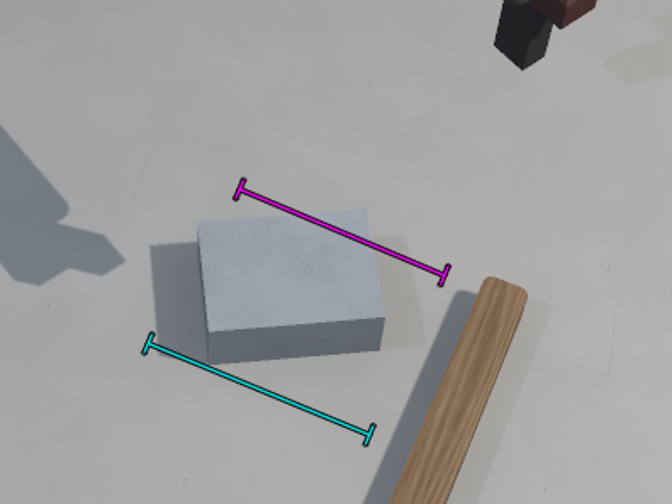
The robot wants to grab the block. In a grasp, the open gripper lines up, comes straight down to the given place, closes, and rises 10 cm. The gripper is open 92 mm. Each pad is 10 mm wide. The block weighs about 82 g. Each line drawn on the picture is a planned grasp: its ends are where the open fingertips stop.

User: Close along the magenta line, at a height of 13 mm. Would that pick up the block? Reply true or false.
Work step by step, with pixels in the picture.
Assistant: Open fingertips: [239, 189] and [444, 275]
Way in: clear.
The fingers overlap it by 13 mm from their tips.
They meet a corner or a slope.
That's too steep for friction to hold.
Answer: false
